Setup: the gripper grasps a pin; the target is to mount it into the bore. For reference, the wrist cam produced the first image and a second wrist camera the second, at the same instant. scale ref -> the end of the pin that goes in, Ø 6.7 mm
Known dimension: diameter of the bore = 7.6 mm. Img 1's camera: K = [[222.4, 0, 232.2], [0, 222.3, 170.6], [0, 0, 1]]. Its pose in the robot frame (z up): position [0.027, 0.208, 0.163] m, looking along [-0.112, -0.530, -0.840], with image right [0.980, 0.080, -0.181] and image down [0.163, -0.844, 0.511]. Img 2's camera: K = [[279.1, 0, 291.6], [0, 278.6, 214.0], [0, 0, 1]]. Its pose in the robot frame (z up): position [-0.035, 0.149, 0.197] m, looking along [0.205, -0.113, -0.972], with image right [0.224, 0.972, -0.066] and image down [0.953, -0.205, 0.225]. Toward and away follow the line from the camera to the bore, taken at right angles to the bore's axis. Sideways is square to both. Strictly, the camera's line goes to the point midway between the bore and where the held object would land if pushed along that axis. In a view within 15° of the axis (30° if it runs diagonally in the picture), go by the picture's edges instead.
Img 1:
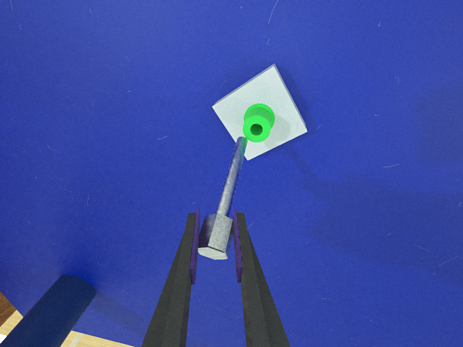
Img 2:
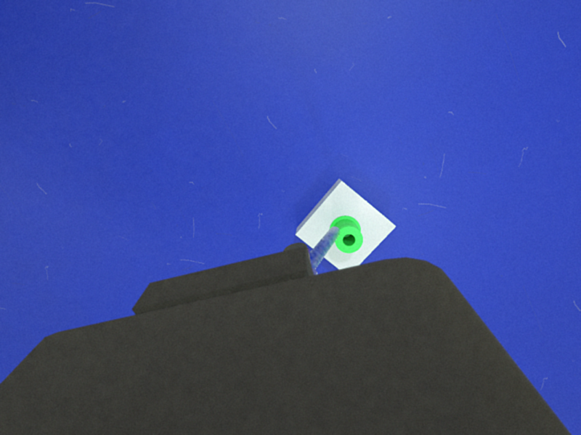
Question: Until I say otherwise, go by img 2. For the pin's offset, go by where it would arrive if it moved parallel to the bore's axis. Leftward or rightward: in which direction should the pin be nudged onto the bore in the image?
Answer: Rightward
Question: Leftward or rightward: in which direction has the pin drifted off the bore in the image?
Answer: Leftward
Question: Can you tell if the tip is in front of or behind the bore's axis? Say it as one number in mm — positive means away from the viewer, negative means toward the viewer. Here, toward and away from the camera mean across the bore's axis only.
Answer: -8.4
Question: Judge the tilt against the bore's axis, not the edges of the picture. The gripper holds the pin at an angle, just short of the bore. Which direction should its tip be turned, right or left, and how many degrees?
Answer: Left, 18.9 degrees
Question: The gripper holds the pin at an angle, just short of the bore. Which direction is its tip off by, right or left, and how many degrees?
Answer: Right, 18.9 degrees
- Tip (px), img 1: [242, 140]
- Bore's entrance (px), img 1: [256, 129]
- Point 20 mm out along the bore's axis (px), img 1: [252, 143]
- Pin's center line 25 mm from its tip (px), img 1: [233, 171]
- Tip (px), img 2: [334, 231]
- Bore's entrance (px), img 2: [349, 240]
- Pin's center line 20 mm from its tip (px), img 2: [325, 244]
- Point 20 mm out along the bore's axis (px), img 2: [354, 252]
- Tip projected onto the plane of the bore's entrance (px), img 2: [334, 230]
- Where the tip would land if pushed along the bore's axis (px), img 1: [242, 139]
